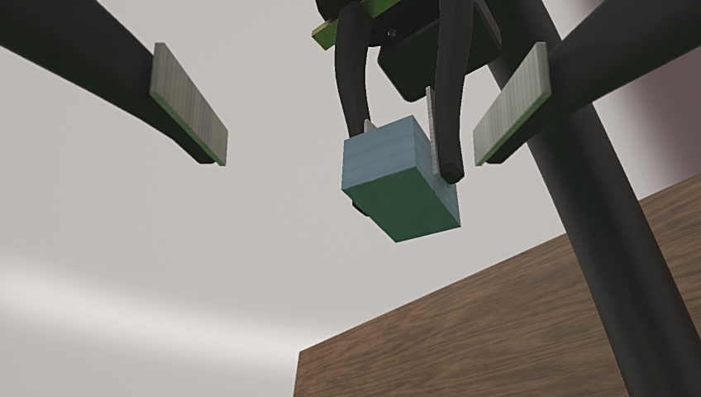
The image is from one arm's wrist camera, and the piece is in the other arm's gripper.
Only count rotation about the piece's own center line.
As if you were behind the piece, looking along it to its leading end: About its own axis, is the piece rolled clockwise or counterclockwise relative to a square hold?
Counterclockwise

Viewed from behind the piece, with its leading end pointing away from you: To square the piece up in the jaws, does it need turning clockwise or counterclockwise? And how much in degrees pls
8 degrees clockwise

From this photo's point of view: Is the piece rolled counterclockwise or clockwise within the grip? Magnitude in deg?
8 degrees clockwise
